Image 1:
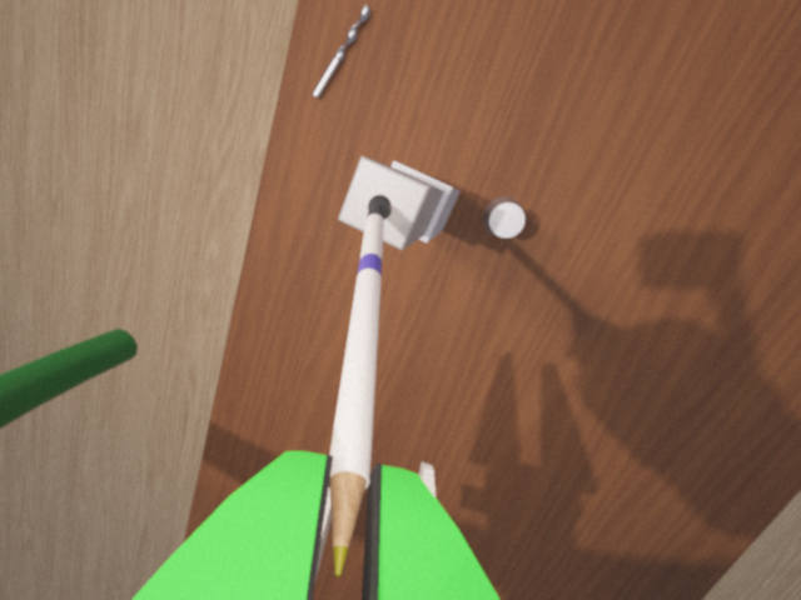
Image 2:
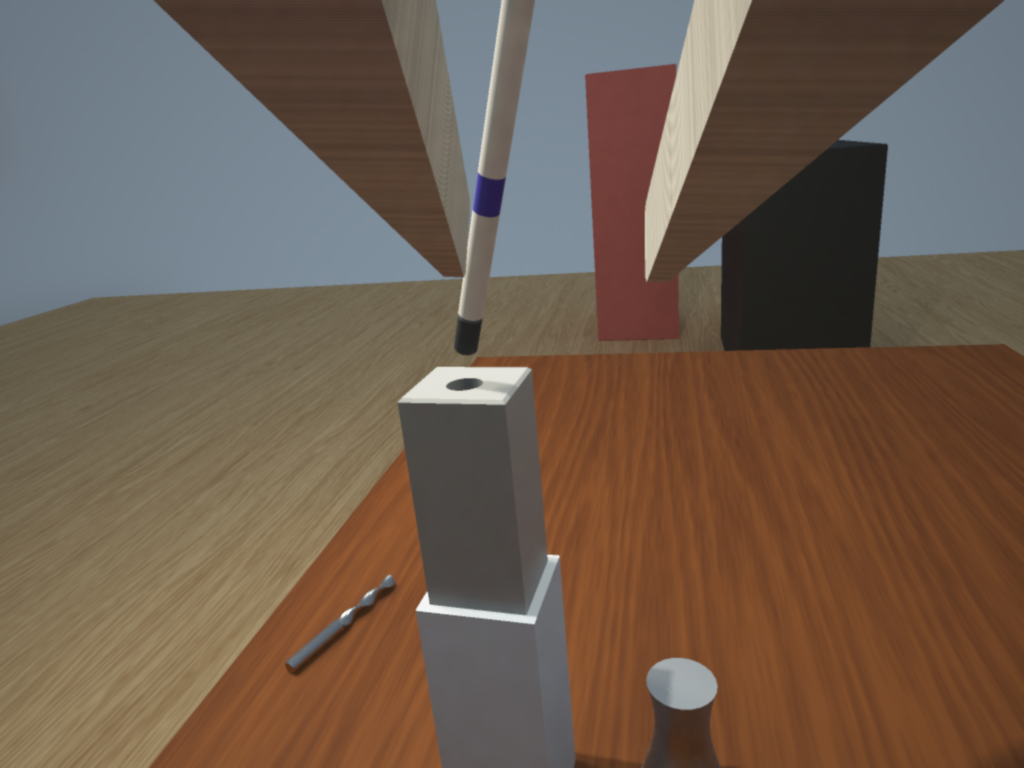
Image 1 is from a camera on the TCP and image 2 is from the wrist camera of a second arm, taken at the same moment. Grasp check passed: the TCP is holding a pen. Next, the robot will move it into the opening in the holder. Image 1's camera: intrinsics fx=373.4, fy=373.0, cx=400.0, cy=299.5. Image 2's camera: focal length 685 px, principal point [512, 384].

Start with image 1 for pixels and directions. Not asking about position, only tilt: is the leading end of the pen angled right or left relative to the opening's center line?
left

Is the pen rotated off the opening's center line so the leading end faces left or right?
left

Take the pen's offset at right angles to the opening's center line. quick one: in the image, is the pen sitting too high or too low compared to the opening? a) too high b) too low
b

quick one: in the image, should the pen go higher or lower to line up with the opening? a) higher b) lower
a

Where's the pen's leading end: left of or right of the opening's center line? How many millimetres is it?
1.4 mm right

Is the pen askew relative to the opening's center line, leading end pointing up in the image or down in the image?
up

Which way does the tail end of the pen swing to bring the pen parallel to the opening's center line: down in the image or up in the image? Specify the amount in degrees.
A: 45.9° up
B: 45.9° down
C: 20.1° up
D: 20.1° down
C
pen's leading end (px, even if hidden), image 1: [376, 210]
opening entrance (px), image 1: [379, 207]
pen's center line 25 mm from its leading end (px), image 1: [373, 235]
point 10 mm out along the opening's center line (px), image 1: [373, 208]
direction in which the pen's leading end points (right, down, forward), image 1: [-0.01, -0.58, 0.82]
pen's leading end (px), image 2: [465, 350]
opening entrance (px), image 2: [464, 384]
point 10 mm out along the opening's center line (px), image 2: [460, 353]
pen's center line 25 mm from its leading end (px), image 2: [476, 278]
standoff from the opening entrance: 10.9 mm
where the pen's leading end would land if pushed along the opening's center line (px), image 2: [469, 384]
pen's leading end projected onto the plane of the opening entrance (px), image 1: [382, 209]

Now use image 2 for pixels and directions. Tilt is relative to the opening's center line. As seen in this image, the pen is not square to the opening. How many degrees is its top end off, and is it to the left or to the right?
12.4 degrees, to the right

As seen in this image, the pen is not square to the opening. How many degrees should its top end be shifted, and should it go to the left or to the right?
12.4 degrees, to the left
